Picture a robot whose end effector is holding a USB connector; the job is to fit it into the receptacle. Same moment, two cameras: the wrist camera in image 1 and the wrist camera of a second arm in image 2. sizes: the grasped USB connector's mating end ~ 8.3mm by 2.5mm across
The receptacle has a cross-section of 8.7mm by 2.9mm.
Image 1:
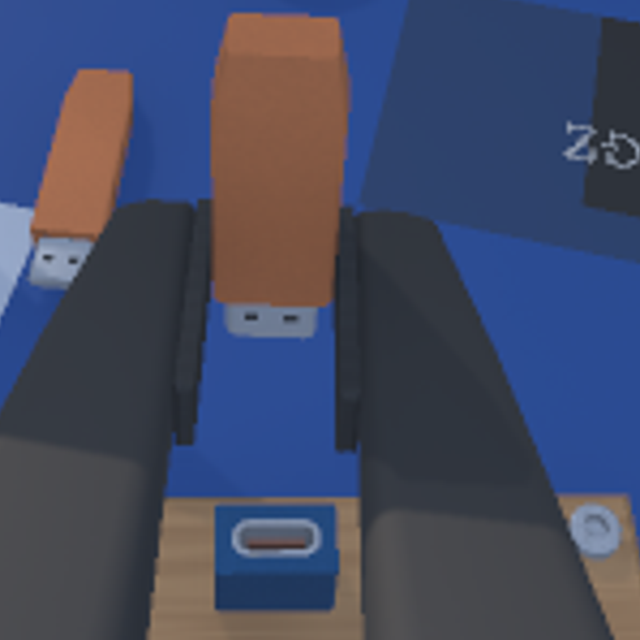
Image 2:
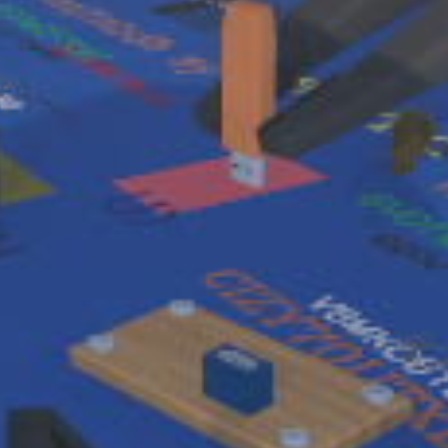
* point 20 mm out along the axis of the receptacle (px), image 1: x=281, y=449
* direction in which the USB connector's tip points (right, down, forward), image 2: [0.08, 0.92, 0.39]
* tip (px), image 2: x=247, y=181
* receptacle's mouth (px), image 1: x=276, y=537
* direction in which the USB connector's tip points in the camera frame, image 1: [-0.04, 0.74, 0.68]

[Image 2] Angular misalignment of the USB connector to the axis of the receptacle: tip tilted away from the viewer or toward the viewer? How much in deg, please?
1 degree away
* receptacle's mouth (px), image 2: x=238, y=359
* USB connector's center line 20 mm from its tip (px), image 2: x=248, y=90
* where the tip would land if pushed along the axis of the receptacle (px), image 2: x=243, y=362

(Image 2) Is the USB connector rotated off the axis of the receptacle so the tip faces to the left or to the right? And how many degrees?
1 degree right
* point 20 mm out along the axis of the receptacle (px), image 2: x=239, y=277
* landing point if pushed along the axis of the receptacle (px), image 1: x=261, y=537
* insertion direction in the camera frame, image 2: [0.07, 0.92, 0.38]
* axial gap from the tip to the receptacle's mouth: 42.8 mm
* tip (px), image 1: x=270, y=326

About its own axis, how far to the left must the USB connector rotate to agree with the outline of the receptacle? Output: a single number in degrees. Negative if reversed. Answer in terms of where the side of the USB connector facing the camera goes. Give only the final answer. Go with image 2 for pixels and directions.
-3
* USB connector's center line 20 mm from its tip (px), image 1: x=276, y=189

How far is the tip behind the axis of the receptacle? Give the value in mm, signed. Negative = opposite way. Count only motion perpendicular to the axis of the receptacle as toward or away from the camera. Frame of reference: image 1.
-0.1

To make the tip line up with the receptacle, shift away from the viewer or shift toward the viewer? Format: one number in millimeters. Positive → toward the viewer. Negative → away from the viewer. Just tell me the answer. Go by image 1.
-0.1
